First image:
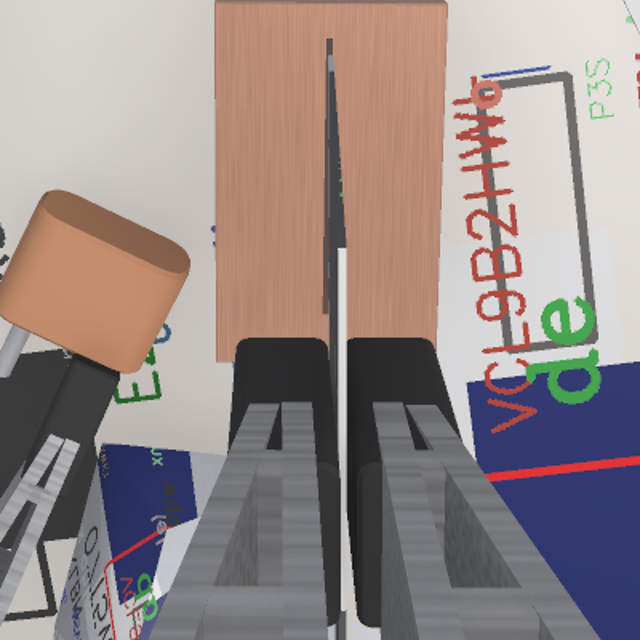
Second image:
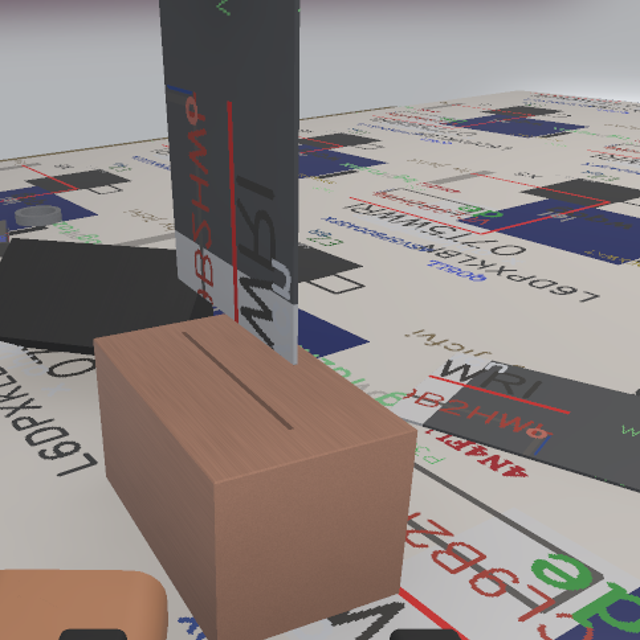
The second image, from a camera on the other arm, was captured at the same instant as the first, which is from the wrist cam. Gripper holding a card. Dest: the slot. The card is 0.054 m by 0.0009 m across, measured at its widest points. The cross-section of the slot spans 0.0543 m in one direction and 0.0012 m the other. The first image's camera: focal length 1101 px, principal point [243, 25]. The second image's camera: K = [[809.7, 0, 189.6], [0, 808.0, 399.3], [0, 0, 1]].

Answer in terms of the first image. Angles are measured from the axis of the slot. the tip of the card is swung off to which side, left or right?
right
